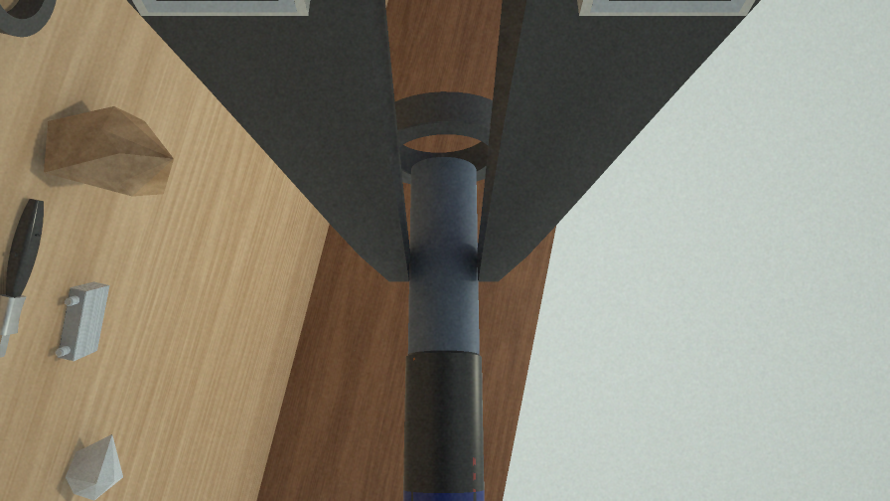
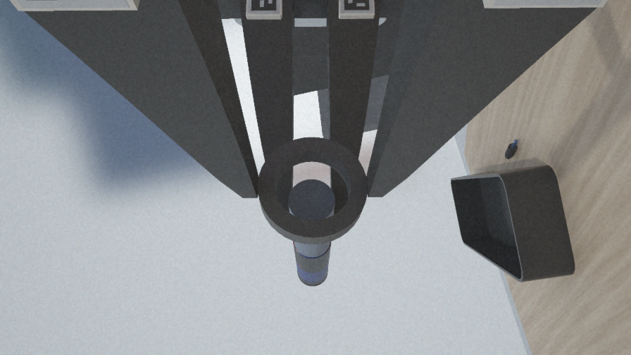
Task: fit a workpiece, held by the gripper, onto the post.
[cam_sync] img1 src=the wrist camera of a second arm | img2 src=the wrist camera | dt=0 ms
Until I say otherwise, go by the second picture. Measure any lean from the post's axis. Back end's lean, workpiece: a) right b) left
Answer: a
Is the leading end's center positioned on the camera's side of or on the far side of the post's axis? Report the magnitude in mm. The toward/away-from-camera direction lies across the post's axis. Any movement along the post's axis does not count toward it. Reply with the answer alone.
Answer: Far side, 1.3 mm
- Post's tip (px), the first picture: (443,171)
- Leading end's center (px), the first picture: (442,158)
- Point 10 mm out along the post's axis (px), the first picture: (443,138)
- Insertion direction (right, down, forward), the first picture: [0.00, 0.96, -0.29]
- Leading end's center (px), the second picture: (312,193)
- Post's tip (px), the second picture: (311,200)
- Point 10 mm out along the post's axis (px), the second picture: (311,189)
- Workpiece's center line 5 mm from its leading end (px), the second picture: (312,188)
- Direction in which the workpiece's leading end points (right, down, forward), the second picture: [-0.04, 0.43, 0.90]
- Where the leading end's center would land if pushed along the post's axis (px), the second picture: (312,197)
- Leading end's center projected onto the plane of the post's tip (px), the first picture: (442,169)
